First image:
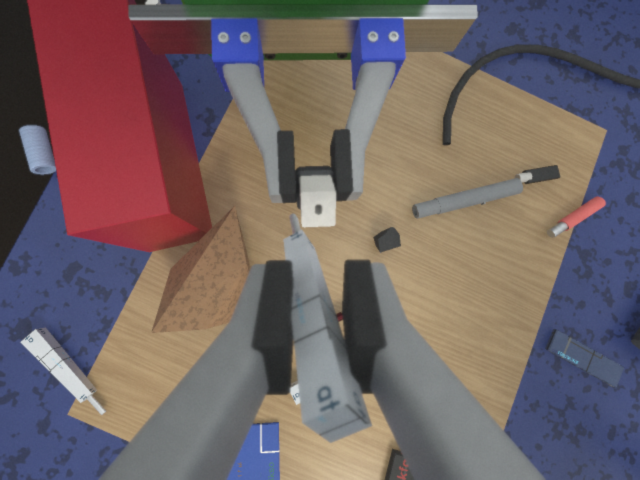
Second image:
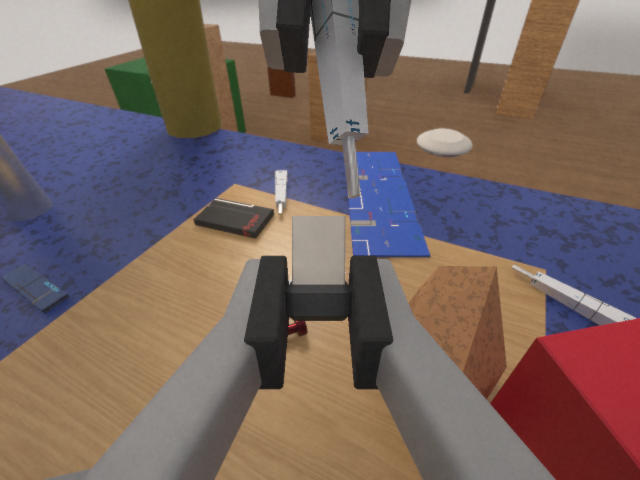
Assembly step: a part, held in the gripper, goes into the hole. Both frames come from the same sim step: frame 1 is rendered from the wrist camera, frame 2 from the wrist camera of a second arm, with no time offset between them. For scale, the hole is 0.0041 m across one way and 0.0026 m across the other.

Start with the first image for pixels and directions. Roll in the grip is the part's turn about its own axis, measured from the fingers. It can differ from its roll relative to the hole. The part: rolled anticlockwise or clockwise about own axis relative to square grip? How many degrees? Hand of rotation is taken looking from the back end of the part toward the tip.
Anticlockwise, 26 deg
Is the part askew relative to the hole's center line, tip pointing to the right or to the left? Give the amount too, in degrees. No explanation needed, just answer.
Left, 6 deg
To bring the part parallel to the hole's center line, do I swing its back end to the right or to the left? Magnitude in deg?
Left, 6 deg
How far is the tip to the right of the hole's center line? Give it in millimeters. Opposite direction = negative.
-8.8
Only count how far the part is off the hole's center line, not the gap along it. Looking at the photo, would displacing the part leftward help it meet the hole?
No
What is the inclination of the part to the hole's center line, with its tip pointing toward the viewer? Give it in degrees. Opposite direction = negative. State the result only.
+6
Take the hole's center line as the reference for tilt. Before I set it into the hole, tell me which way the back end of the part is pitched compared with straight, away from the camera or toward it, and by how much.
Away from the camera by 6°
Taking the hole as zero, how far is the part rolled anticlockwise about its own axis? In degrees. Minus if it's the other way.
+27
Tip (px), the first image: (293, 217)
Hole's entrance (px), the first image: (318, 209)
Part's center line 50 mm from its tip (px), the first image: (320, 338)
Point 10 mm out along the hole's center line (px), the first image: (320, 223)
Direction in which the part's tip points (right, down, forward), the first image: [-0.18, -0.60, 0.78]
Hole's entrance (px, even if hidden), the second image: (318, 217)
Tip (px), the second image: (354, 196)
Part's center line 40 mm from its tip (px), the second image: (337, 40)
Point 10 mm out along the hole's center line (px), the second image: (318, 176)
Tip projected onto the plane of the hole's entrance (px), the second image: (354, 217)
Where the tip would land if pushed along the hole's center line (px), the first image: (293, 211)
